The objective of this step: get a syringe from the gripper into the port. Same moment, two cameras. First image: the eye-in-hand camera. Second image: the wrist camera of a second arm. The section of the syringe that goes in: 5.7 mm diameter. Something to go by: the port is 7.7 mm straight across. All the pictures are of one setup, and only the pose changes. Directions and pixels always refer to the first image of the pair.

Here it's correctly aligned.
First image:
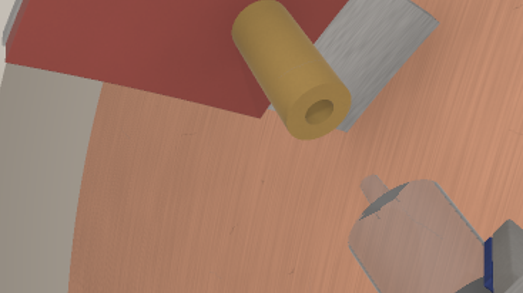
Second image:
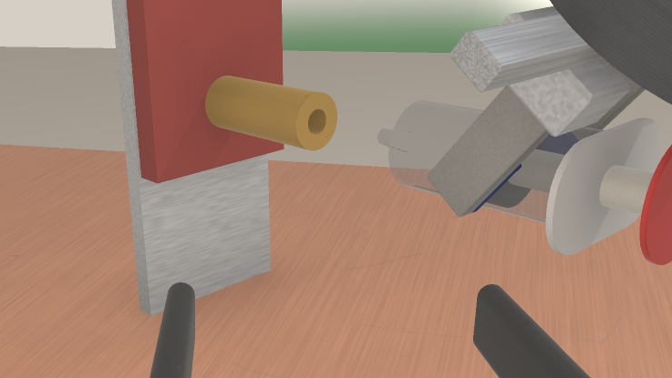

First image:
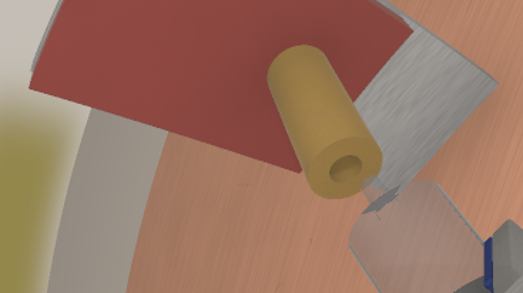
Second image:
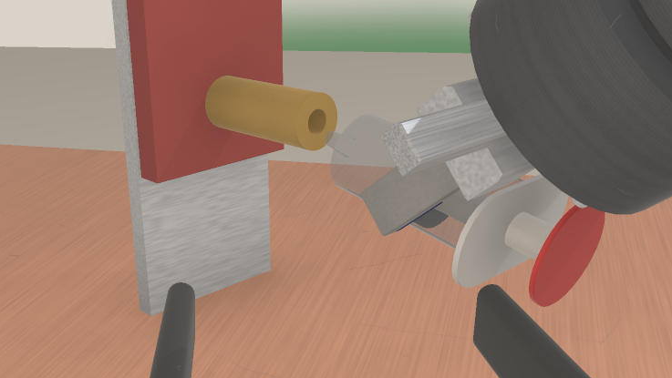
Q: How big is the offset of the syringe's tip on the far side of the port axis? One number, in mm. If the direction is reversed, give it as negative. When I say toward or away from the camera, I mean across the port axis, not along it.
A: 3.2
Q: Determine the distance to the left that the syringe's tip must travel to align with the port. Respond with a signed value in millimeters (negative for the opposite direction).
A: 3.2
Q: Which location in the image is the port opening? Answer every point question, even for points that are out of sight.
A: [345, 169]

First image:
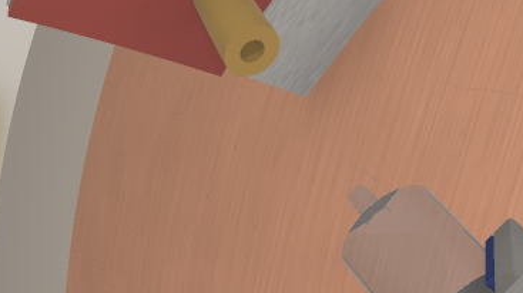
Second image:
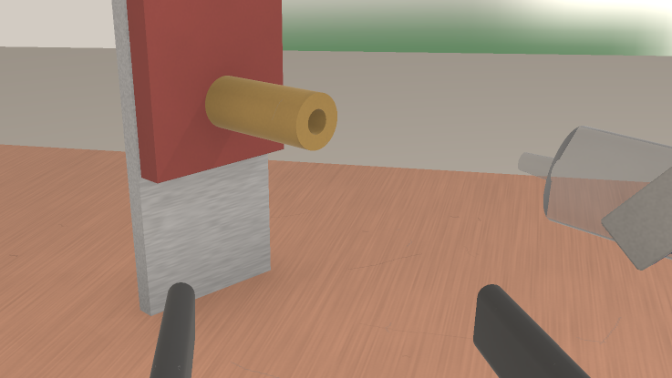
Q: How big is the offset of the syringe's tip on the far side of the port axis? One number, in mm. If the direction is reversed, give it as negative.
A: -1.7
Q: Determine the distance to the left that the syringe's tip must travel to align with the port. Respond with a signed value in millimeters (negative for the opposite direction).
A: 2.7
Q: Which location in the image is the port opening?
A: [252, 51]

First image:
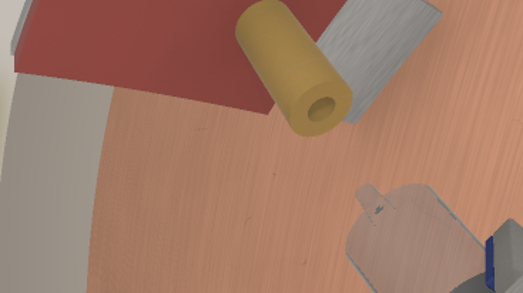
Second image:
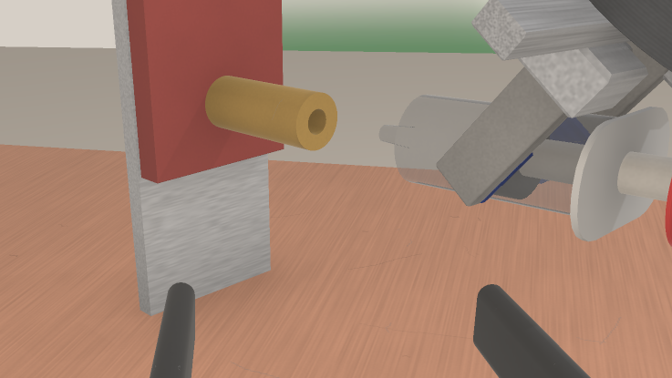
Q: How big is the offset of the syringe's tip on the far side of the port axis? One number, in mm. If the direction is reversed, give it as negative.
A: -0.4
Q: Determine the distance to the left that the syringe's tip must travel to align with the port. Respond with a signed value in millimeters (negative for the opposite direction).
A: -2.9
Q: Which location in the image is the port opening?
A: [321, 109]

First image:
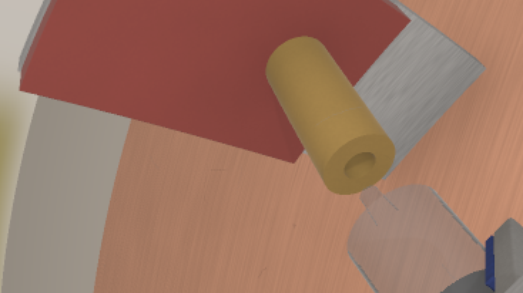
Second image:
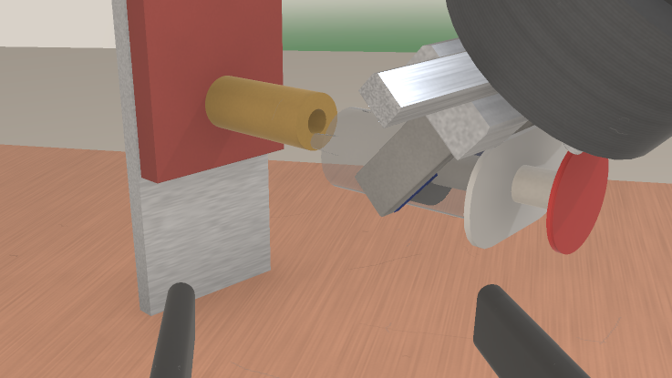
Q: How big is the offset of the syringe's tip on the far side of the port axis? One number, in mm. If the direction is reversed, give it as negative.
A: 5.8
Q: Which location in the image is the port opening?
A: [360, 165]
